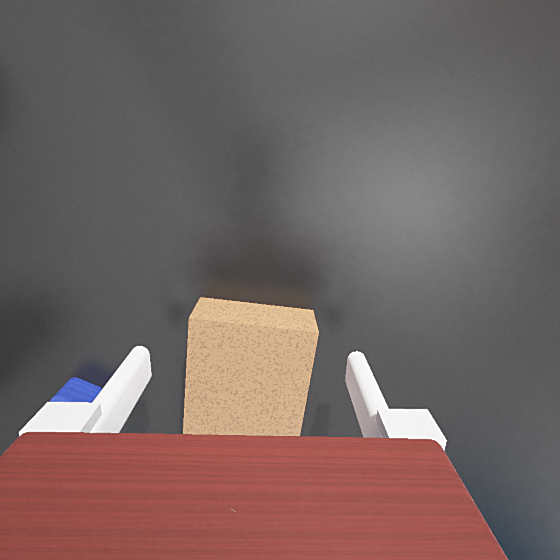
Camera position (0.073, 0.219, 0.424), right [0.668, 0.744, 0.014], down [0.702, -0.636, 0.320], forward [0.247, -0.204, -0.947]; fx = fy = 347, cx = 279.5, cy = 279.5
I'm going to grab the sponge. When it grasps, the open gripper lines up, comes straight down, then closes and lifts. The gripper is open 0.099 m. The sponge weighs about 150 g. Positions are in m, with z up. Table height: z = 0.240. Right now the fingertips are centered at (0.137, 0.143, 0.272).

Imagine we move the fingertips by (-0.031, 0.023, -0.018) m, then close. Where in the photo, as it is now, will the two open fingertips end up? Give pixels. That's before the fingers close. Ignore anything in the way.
(147, 280) and (338, 285)

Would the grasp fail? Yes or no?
Yes

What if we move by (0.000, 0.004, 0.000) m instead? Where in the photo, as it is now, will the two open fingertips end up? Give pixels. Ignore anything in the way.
(156, 358) and (353, 363)

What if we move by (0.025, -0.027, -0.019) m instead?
(163, 401) and (330, 404)
